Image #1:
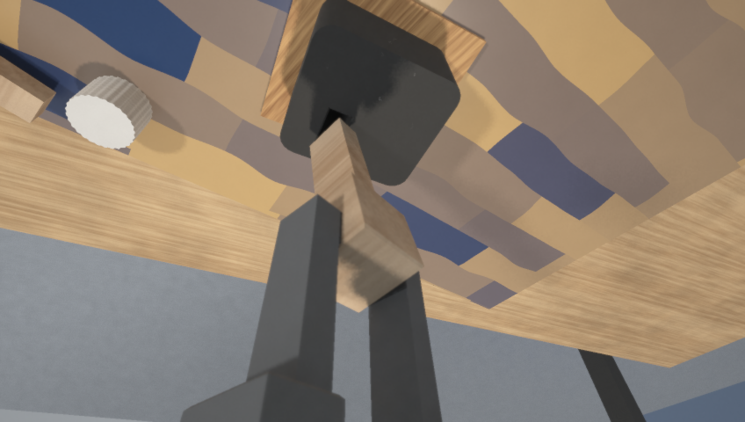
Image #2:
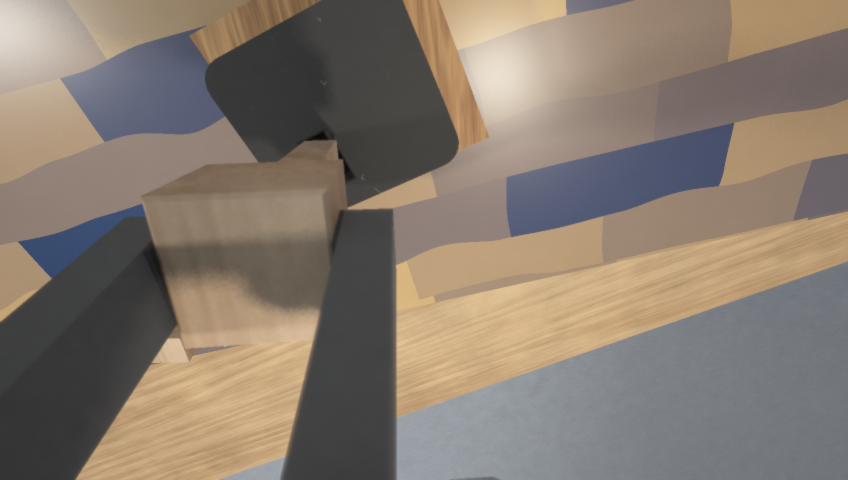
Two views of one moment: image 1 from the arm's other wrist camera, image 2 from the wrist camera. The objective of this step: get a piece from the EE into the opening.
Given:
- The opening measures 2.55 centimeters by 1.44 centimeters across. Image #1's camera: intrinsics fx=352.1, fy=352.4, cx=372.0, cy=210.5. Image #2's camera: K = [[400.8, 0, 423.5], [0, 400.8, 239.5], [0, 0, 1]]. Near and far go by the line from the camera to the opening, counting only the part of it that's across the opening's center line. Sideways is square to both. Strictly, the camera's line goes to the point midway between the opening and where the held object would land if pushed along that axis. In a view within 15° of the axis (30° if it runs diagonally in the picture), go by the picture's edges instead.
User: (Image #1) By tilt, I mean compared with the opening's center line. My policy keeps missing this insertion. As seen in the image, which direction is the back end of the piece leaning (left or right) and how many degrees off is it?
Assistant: Right, 8 degrees
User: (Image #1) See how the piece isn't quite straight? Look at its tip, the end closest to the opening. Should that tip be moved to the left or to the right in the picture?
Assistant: Right
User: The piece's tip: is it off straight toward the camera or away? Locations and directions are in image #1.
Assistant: Away, by 6°.
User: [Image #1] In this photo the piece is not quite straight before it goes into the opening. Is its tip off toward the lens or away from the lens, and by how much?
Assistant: Away from the lens, 6°
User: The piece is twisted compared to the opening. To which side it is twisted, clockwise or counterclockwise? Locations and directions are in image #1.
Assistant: Clockwise
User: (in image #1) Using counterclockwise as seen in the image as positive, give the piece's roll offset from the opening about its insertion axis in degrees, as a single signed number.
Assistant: -24
